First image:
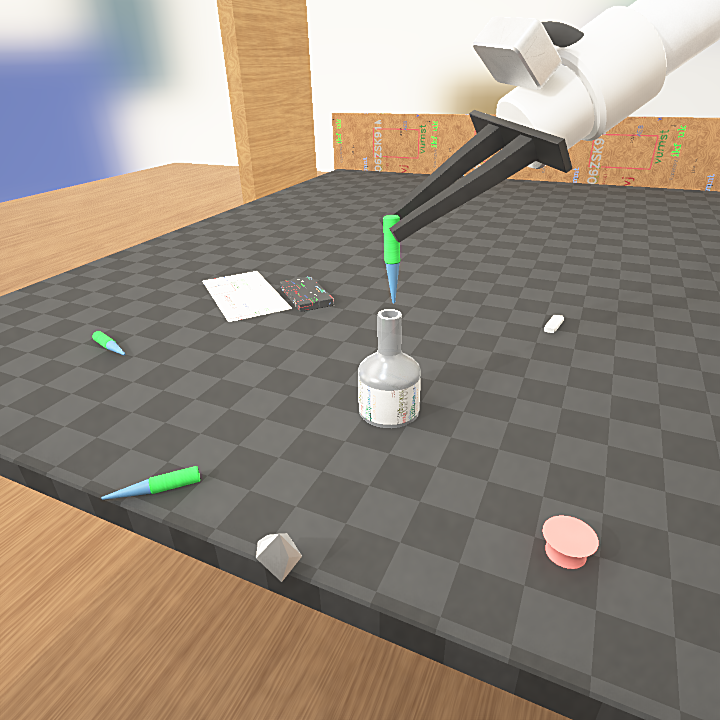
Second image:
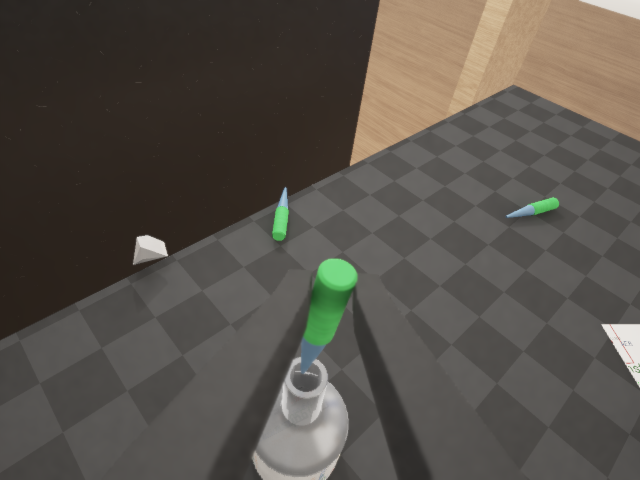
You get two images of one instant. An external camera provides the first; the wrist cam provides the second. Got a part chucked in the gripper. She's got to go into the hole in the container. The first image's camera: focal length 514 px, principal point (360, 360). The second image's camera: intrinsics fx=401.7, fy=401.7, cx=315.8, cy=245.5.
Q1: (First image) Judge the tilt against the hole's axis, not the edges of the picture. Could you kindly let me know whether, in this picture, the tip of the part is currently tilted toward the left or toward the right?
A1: The tip is tilted toward the right.

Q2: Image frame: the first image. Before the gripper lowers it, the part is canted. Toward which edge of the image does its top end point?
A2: Left

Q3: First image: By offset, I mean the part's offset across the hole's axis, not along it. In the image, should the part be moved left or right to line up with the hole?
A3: Left

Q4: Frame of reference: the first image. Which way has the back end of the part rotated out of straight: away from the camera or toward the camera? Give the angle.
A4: Away from the camera, 5°
